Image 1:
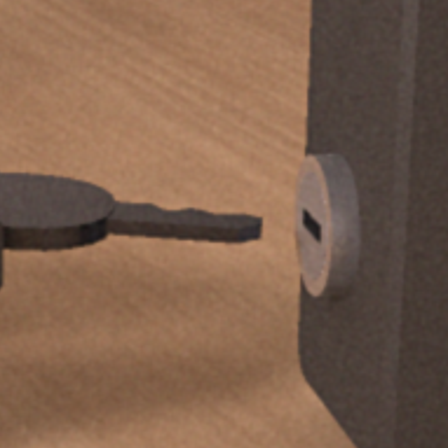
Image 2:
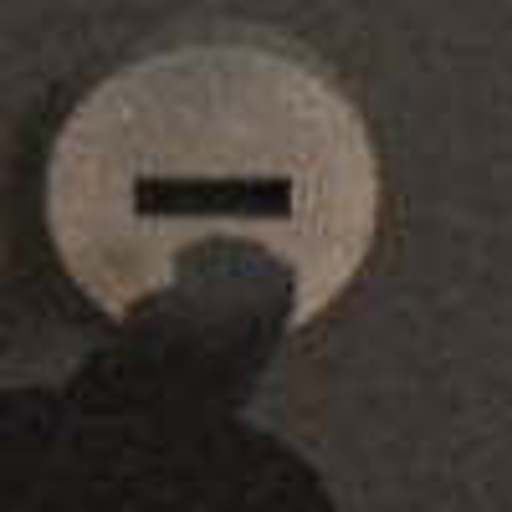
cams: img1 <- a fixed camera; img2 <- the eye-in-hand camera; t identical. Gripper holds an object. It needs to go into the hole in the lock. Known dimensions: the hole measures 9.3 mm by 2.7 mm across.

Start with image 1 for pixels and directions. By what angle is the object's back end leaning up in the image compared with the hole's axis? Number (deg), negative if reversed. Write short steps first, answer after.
Leading end at (262, 228)
30 mm back along its center line: (41, 212)
If it were straight, that would be at (42, 237)
The difference has a component of 25.7 px up in the image
At about 7.47 px/mm, that's 25.7 / 7.47 = 3.4 mm
Its back end leans asin(3.4 / 30) = 7° that way, so its leading end points down in the image
So: 7
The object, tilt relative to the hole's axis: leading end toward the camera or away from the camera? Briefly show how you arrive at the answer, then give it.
If it were straight, the object would be seen about 76° from end-on
It's seen about 92° from end-on
Its back end leans 92 - 76 = 16° away from the camera, so its leading end points toward the camera
So: Toward
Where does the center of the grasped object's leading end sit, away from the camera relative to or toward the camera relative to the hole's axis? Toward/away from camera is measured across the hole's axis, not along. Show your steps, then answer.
Image 1: leading end at (262, 228), hole at (312, 225)
Image 2: leading end at (233, 253), hole at (211, 197)
Let g be the gap along the axis, d the offset away from image 1's camera, and s the offset downward in image 1
s ≈ 0.1 mm
In image 1 it looks 6.8 mm out along the axis: 0.96 g + 0.26 d = 6.8
In image 2 it looks 0.9 mm across the axis (right is positive): -0.98 d + 0.21 s = 0.9
Solving: g = 7.3 mm, d = -0.9 mm
So: Toward
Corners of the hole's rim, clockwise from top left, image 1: (303, 206), (321, 226), (320, 245), (302, 225)
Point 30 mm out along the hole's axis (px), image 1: (95, 234)
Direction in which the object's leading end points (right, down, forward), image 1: [1.00, 0.07, 0.02]
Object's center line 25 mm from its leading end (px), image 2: (110, 471)
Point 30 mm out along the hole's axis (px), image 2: (238, 474)
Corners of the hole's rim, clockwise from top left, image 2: (132, 175), (291, 176), (291, 218), (132, 218)
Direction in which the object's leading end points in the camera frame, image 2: [0.31, -0.20, 0.93]
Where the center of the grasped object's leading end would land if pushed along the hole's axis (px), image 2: (226, 193)
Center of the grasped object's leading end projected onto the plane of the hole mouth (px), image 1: (313, 226)
